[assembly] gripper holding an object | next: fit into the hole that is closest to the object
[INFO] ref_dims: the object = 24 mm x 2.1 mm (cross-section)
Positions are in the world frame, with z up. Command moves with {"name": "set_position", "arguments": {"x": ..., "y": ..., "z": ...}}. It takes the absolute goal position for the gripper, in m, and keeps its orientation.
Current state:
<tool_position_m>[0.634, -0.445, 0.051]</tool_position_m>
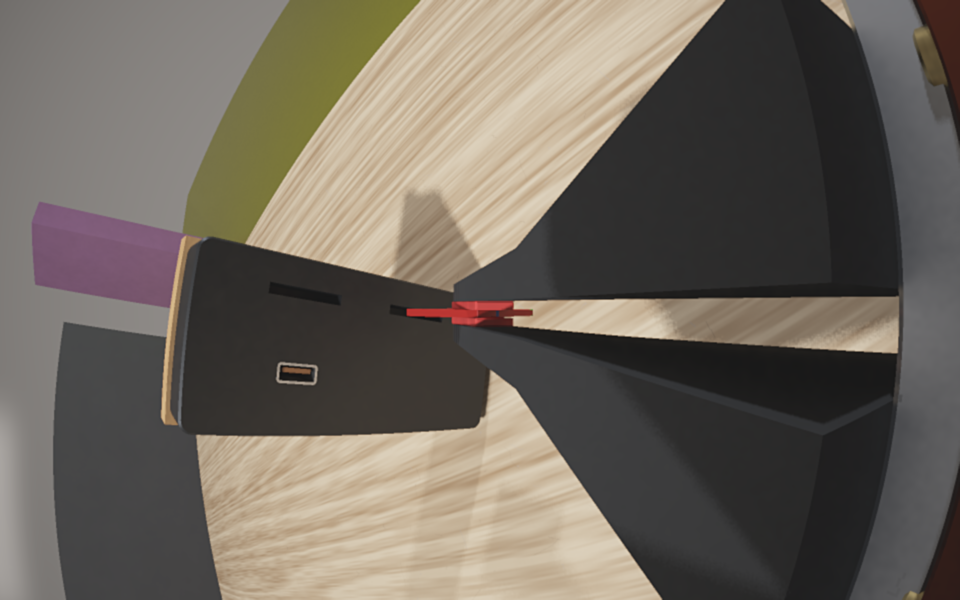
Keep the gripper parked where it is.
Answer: {"name": "set_position", "arguments": {"x": 0.634, "y": -0.445, "z": 0.051}}
